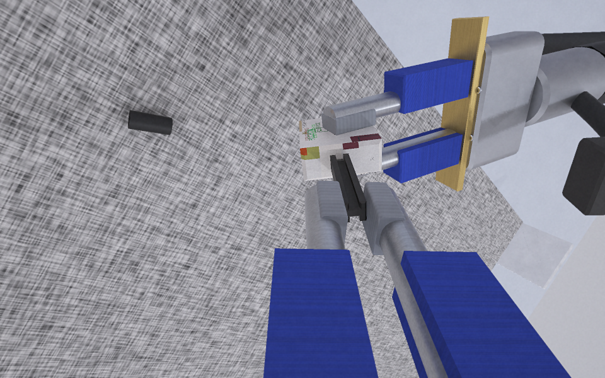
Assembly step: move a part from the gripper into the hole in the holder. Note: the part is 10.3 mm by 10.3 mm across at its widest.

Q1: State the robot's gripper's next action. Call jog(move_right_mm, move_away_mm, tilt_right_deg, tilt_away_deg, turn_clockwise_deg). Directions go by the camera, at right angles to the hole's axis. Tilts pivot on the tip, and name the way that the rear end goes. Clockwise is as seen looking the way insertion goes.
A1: jog(0.0, 0.0, 0, 0, 0)
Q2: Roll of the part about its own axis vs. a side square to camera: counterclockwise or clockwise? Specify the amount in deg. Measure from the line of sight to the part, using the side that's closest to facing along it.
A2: clockwise, 11 deg
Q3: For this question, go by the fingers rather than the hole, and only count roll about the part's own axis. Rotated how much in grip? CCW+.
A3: +9°
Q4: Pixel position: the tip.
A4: (340, 163)
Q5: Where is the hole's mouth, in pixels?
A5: (339, 162)
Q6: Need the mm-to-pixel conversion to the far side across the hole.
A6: 1.6
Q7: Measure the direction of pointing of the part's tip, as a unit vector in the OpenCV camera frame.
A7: [-0.02, -0.49, 0.87]
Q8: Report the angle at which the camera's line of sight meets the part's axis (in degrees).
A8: 26 deg
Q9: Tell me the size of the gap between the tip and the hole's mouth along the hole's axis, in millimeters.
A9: 1.3 mm
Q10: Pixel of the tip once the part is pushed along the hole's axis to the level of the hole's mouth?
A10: (339, 162)
